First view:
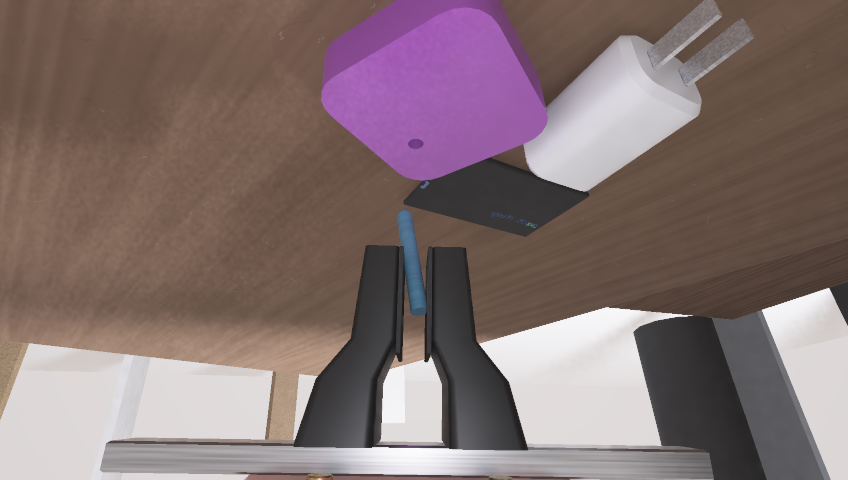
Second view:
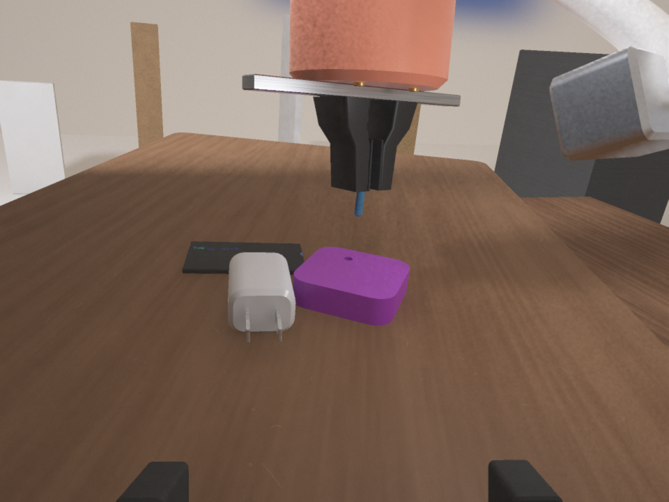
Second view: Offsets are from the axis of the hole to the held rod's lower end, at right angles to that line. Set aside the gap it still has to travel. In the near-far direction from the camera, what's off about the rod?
It's too far from the camera.

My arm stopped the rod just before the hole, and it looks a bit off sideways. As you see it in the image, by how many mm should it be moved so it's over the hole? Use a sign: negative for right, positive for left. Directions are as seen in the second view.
+2.7 mm

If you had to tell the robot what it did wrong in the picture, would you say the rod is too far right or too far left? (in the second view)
I'd say it's too far right.

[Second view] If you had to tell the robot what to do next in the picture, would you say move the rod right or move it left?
I'd say move it left.

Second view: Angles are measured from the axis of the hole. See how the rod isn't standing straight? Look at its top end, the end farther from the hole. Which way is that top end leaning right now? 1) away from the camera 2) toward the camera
2

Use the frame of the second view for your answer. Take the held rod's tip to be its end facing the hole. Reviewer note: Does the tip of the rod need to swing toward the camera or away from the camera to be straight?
The tip needs to swing 10.1° toward the camera.

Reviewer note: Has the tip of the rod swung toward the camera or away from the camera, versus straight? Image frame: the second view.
The tip has swung 10.1° away from the camera.
